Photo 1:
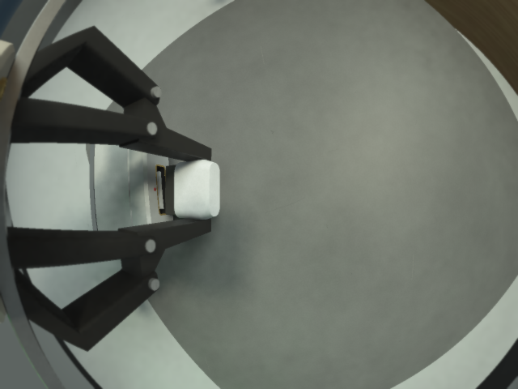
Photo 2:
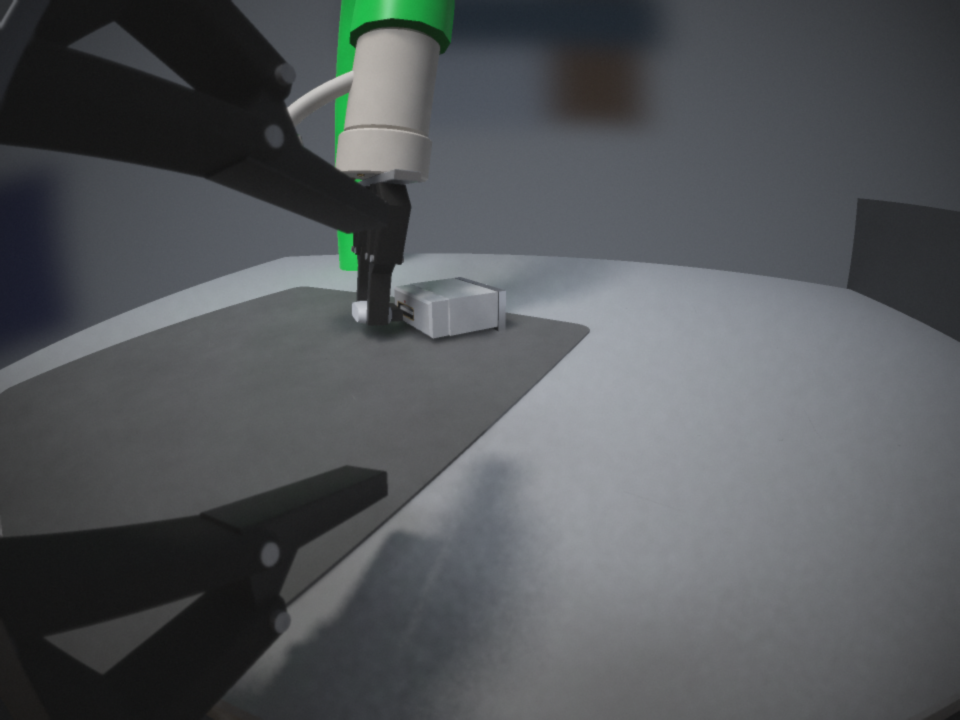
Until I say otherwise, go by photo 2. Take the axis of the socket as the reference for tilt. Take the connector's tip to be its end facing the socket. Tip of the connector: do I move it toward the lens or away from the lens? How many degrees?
Away from the lens, 5°
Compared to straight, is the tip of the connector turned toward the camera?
Yes
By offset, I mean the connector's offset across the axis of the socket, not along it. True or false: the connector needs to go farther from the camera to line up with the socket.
False
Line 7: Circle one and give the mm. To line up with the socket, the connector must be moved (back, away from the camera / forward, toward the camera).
Forward, toward the camera, 1 mm
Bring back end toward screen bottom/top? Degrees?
Toward screen bottom, 9°
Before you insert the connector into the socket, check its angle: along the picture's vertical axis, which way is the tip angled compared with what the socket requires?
Down
